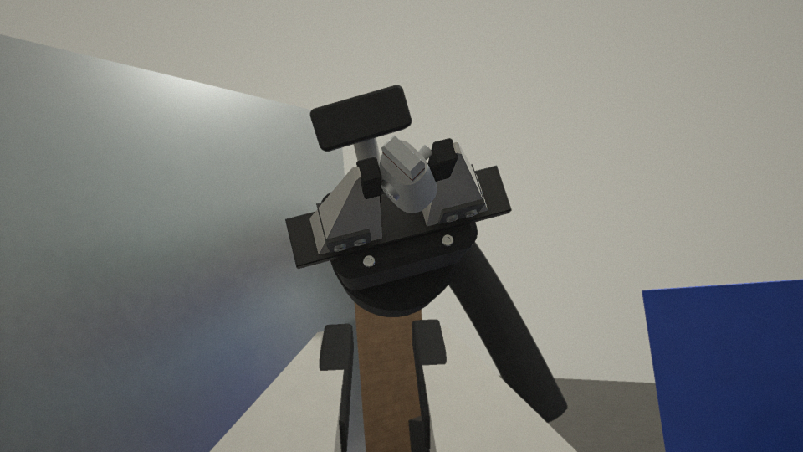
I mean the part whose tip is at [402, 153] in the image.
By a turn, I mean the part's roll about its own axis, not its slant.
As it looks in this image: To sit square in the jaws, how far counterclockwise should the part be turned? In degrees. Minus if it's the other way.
-30
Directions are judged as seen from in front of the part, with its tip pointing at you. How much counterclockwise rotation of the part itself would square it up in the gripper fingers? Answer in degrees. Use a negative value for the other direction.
-30
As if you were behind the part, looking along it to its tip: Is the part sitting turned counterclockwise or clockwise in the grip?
Clockwise
